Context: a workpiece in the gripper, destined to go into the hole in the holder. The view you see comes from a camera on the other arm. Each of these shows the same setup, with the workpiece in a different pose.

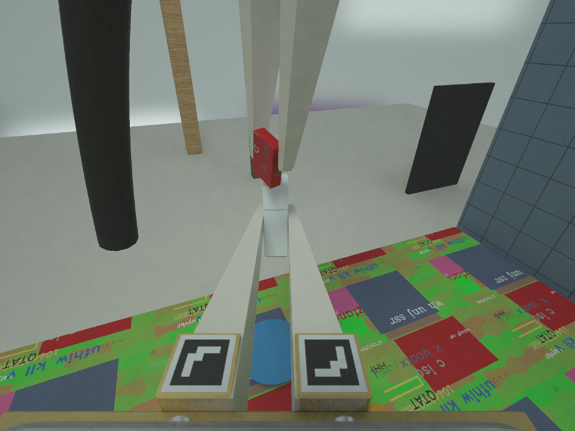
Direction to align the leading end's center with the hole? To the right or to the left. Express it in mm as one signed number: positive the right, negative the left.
5
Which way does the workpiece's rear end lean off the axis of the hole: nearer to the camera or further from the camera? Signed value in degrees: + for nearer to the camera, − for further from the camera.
25
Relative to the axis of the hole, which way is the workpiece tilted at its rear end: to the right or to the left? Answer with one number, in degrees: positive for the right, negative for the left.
4
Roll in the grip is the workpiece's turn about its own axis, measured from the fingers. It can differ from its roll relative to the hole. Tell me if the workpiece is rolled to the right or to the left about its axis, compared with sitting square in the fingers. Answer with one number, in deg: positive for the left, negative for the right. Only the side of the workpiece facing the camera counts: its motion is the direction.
1
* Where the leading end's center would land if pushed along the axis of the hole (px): (266, 185)

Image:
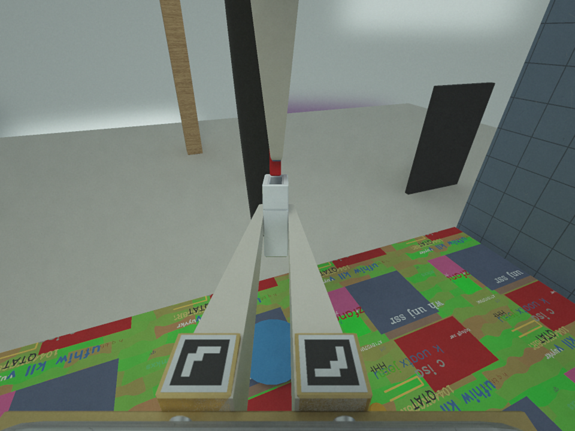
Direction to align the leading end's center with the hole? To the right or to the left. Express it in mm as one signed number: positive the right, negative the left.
0
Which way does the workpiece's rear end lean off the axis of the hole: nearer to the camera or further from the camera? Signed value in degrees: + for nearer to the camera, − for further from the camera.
0
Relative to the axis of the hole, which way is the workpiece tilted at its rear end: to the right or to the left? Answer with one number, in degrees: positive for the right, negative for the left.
0
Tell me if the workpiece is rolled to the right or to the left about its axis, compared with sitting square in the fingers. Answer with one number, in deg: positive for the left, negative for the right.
0
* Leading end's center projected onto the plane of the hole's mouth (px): (275, 179)

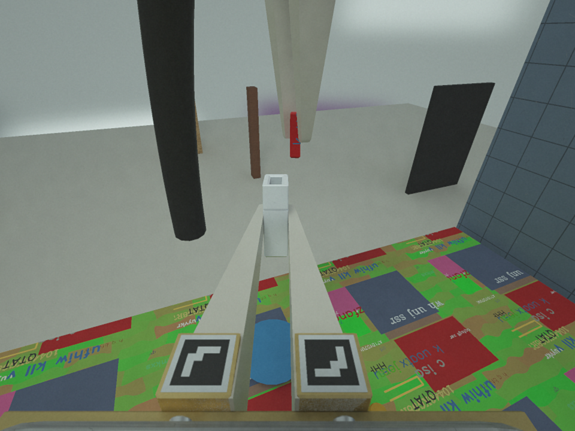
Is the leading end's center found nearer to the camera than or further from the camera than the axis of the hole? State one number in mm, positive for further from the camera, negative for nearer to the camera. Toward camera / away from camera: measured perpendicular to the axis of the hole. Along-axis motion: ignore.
17
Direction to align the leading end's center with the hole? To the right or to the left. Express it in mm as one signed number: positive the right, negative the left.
-11
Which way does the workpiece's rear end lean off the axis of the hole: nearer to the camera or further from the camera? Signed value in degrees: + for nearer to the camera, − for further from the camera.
0
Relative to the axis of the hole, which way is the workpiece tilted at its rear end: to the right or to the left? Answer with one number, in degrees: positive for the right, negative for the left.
0
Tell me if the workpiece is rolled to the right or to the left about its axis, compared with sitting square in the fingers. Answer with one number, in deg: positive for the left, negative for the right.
25
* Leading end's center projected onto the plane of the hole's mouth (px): (294, 172)

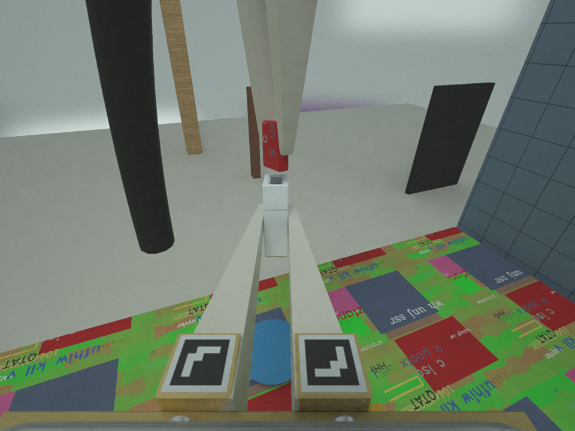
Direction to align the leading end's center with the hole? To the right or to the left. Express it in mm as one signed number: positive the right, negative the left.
0
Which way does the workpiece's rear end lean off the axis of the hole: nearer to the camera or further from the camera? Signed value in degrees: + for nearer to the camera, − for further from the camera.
-1
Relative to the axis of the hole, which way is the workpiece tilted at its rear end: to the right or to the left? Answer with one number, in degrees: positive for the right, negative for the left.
0
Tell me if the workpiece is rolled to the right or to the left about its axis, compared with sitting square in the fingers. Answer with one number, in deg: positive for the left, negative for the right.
0
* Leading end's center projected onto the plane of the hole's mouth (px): (275, 180)

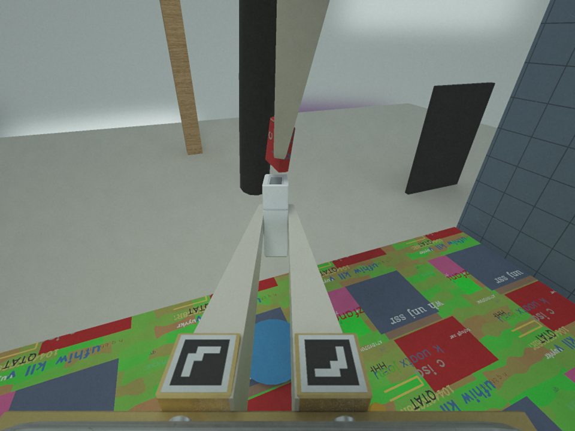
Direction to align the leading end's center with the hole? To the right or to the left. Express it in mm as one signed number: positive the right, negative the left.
0
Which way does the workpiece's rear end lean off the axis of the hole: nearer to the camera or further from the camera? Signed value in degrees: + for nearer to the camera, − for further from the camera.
10
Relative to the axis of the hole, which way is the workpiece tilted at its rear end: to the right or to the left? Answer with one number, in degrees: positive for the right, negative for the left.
8
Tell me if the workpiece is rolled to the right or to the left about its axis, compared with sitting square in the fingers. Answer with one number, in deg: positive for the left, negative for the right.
-27
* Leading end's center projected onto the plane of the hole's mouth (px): (276, 179)

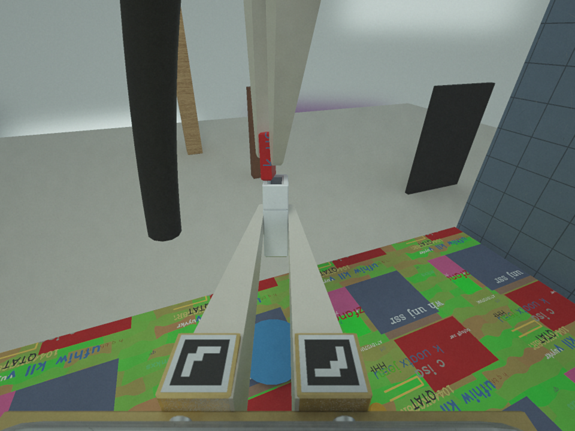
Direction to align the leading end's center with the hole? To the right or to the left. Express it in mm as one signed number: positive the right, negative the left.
4
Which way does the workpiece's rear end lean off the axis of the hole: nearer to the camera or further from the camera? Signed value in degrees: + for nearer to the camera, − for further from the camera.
-4
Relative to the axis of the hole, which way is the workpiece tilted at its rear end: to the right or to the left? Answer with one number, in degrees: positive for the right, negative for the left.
-2
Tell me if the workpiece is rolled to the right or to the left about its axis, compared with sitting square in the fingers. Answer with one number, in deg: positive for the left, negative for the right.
31
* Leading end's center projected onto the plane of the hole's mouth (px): (269, 179)

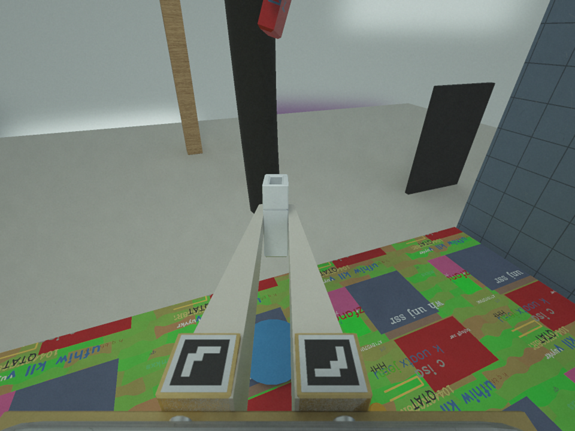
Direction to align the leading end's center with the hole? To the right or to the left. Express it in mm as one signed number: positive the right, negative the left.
2
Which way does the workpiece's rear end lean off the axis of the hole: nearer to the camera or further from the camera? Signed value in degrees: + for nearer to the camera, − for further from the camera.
6
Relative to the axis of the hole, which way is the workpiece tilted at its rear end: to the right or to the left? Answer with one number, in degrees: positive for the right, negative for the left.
18
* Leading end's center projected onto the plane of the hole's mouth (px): (272, 197)

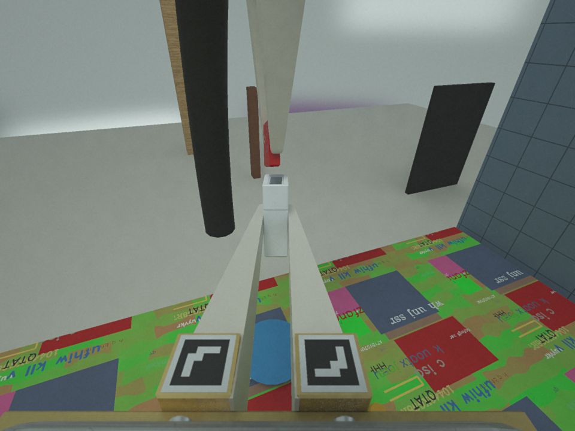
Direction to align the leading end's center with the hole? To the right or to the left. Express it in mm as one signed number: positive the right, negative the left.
2
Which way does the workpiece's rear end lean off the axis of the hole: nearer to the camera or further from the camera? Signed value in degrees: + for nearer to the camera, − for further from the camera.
-12
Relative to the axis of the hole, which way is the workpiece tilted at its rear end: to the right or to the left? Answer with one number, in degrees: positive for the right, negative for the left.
0
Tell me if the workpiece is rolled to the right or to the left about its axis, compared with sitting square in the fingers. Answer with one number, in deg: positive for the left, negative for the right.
0
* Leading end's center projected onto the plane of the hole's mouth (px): (272, 178)
